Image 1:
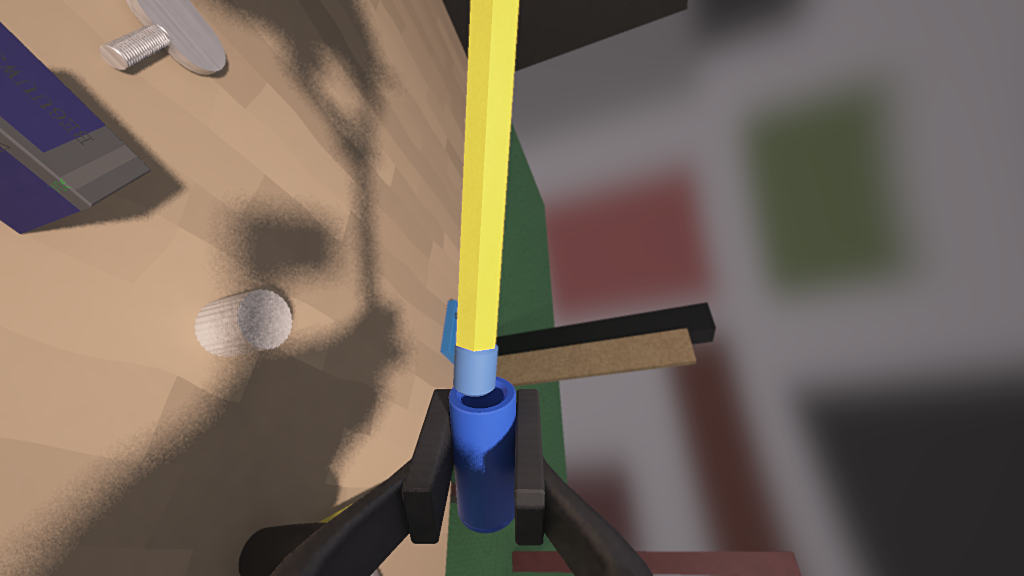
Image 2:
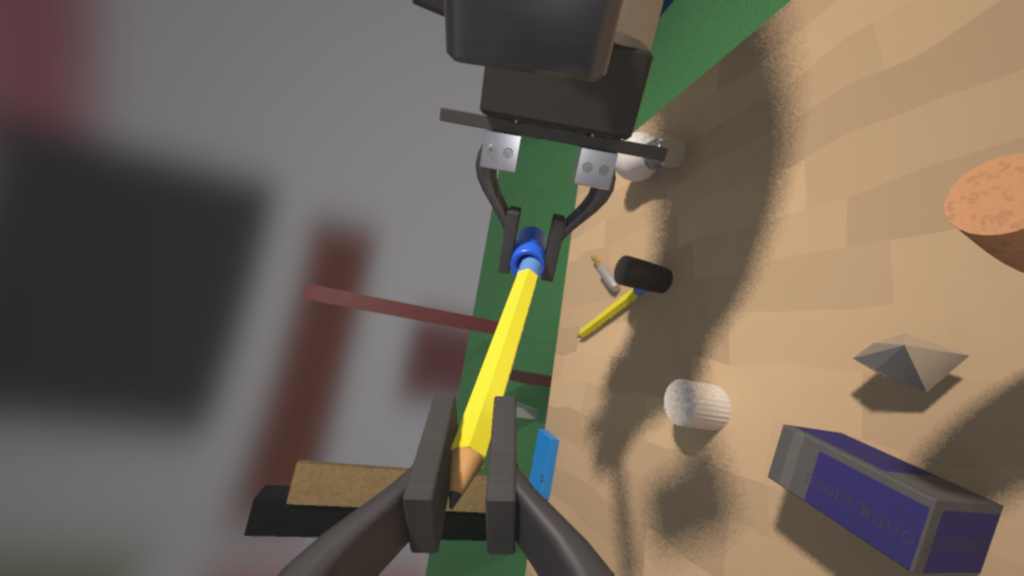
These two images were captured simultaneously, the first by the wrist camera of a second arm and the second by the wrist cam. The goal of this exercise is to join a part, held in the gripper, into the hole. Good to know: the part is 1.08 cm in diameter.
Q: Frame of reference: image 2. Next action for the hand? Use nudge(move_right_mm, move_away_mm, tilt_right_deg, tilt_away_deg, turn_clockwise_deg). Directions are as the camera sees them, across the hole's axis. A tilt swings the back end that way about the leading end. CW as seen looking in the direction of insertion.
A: nudge(-2.0, 1.2, 5, -5, 0)
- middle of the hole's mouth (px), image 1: (482, 392)
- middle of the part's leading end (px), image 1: (474, 387)
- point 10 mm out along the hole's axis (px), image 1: (480, 358)
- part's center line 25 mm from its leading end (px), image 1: (479, 294)
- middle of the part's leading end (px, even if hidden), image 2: (531, 266)
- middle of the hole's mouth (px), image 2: (527, 265)
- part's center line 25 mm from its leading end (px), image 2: (522, 291)
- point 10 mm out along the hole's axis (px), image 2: (526, 274)
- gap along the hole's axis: 2.3 mm
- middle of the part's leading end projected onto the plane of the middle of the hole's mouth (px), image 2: (531, 264)
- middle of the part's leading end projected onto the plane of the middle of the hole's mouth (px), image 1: (474, 395)
